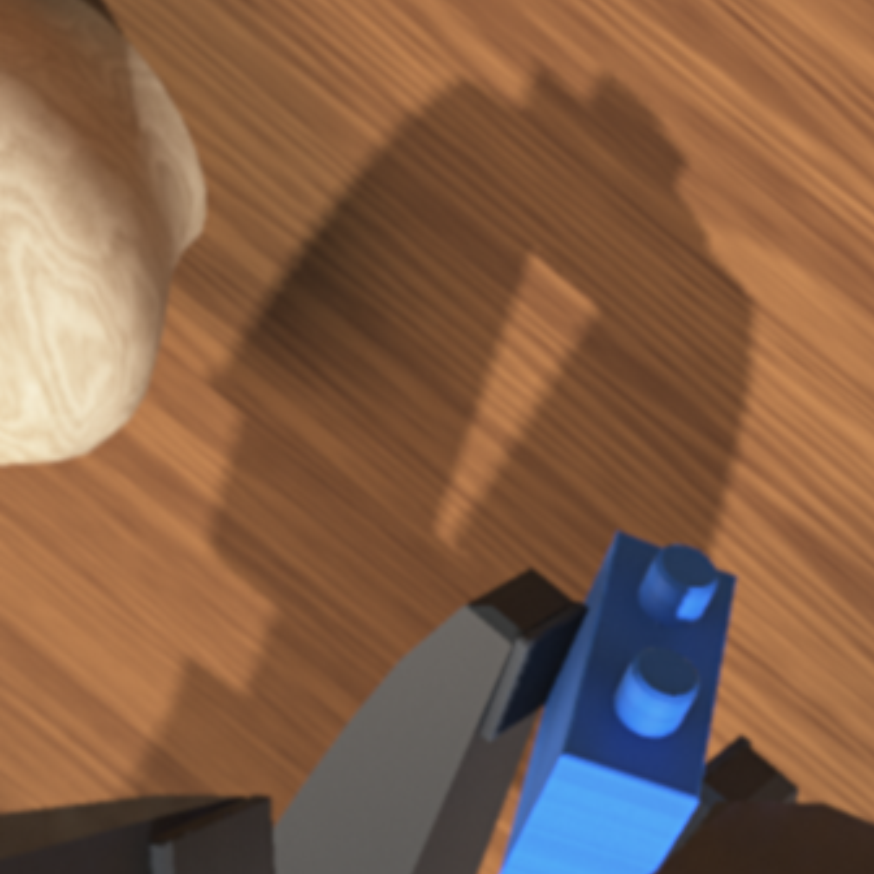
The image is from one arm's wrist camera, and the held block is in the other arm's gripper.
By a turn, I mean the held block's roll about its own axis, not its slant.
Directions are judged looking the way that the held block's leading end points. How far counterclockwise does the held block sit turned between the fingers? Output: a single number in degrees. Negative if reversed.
-30
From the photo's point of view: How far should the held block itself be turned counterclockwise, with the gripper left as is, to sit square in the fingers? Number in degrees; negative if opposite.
-30
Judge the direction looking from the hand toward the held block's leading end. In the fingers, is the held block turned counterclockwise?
no
